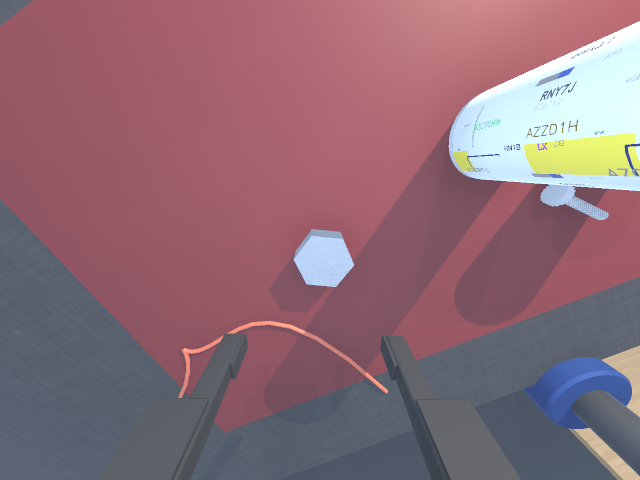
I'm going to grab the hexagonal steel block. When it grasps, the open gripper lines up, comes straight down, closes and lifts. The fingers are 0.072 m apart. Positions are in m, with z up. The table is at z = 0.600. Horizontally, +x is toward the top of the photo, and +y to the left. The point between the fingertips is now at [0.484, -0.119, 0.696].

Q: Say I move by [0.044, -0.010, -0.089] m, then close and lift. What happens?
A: The fingers miss it, and close on air.

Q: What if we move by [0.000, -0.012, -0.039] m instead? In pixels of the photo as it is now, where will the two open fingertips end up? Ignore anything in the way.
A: [281, 299] and [383, 300]

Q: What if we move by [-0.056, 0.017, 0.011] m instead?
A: [221, 433] and [348, 433]

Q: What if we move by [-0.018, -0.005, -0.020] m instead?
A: [267, 339] and [377, 340]

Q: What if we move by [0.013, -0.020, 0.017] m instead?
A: [277, 343] and [437, 344]

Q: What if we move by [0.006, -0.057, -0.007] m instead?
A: [352, 321] and [478, 323]

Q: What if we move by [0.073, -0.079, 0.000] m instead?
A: [411, 202] and [573, 206]

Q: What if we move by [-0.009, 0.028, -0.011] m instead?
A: [206, 338] and [327, 339]

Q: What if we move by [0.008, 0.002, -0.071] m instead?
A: [270, 268] and [356, 269]
